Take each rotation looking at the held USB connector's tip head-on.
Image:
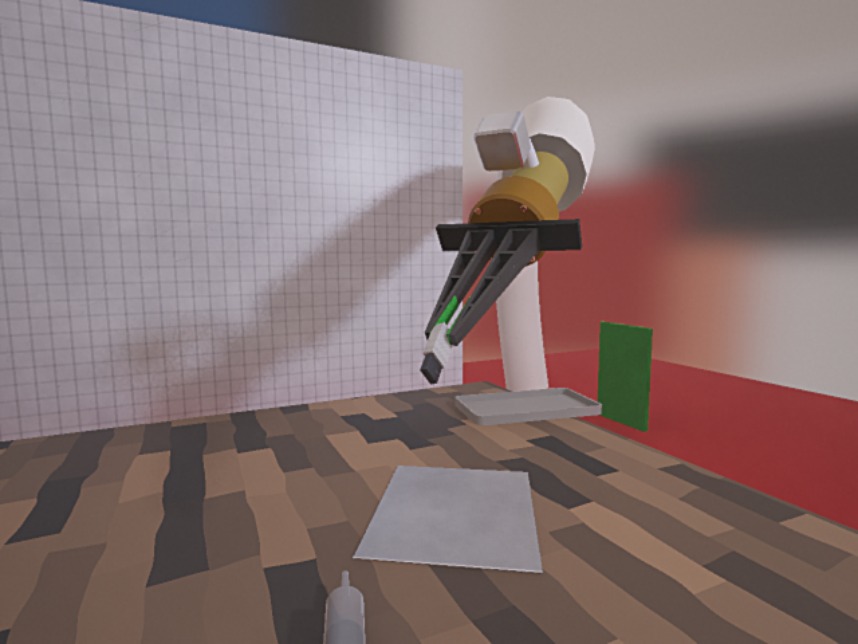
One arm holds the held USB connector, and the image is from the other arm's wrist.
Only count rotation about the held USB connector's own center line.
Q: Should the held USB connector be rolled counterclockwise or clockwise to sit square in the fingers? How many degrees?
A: clockwise, 14 degrees
